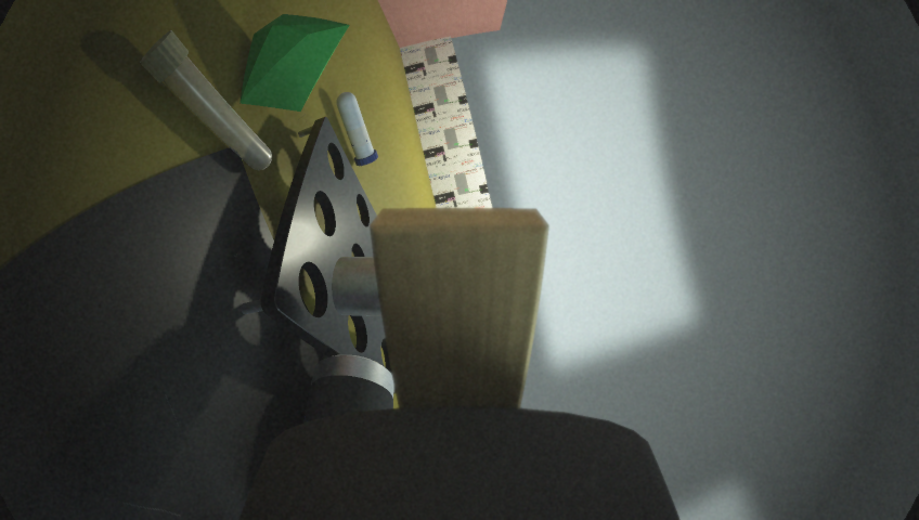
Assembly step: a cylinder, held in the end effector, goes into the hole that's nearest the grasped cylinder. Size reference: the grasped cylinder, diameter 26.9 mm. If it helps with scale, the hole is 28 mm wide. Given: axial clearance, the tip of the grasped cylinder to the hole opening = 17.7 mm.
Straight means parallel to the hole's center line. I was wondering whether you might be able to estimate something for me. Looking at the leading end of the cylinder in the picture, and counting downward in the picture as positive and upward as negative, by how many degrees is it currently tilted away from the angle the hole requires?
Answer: -12°
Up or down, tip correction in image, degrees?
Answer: Down 12°
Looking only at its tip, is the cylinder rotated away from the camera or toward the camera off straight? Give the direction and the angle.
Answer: Toward the camera, 3°
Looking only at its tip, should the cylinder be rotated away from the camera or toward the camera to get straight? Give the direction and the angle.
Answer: Away from the camera, 3°
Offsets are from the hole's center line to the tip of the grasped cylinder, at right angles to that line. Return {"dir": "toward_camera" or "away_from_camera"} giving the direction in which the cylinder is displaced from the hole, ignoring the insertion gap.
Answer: {"dir": "toward_camera"}
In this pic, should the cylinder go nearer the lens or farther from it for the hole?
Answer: Farther
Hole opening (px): (314, 289)
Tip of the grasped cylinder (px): (342, 286)
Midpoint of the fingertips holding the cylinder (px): (459, 280)
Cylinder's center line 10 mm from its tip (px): (363, 286)
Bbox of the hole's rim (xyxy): [298, 261, 327, 317]
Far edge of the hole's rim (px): (326, 286)
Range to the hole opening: 16.3 cm
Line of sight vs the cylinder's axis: 69°
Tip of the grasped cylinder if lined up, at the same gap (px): (345, 282)
